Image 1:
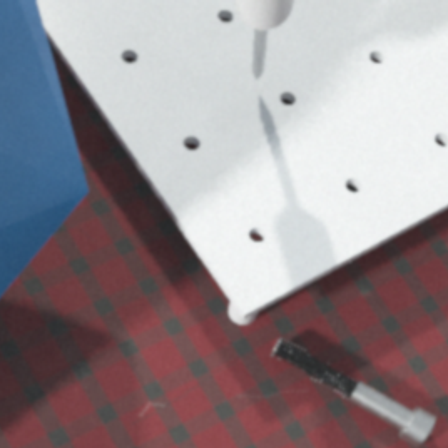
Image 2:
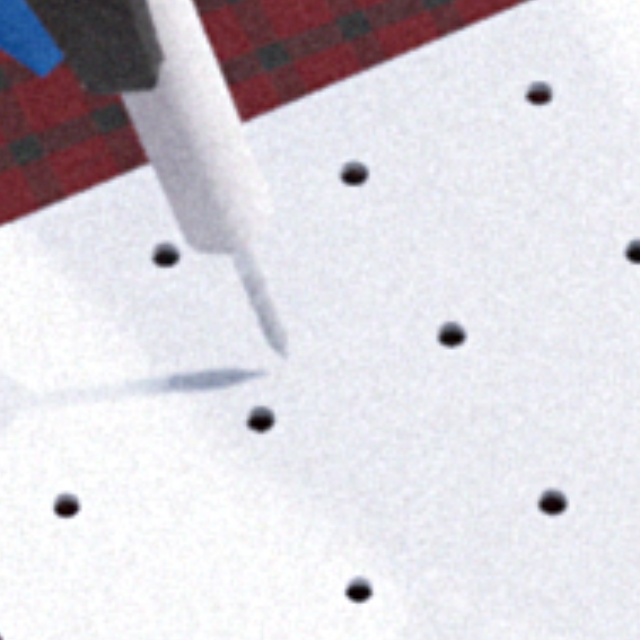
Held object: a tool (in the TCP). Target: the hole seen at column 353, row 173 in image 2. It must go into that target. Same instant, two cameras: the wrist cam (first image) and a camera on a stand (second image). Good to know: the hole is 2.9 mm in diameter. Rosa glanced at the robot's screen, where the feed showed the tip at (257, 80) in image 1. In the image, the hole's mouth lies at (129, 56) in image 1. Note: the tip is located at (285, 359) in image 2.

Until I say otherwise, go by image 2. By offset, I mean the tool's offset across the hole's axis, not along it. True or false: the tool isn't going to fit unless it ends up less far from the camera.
False
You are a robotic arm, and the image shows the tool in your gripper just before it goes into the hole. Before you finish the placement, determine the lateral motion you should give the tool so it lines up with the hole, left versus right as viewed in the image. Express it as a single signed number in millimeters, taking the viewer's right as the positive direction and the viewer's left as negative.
+6 mm
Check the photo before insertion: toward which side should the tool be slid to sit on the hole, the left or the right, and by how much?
The right, 6 mm
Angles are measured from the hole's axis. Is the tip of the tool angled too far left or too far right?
Too far right
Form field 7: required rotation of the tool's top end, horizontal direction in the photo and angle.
Right, 14°
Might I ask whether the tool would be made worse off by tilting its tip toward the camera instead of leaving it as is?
Yes
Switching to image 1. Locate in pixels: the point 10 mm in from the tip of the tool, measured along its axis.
(260, 45)
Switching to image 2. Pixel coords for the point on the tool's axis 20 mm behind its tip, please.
(228, 222)
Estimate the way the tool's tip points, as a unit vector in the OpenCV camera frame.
[0.26, 0.55, 0.79]
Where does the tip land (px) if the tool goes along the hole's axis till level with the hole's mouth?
(285, 368)
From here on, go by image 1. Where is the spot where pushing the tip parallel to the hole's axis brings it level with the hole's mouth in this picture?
(255, 87)
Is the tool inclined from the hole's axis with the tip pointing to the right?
yes
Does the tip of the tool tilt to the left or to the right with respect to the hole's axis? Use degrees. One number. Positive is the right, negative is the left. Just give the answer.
6
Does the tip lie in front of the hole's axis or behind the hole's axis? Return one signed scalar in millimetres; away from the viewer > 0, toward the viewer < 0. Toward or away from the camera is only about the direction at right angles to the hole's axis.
-3
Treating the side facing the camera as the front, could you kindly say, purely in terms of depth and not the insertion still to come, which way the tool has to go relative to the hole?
Toward the back
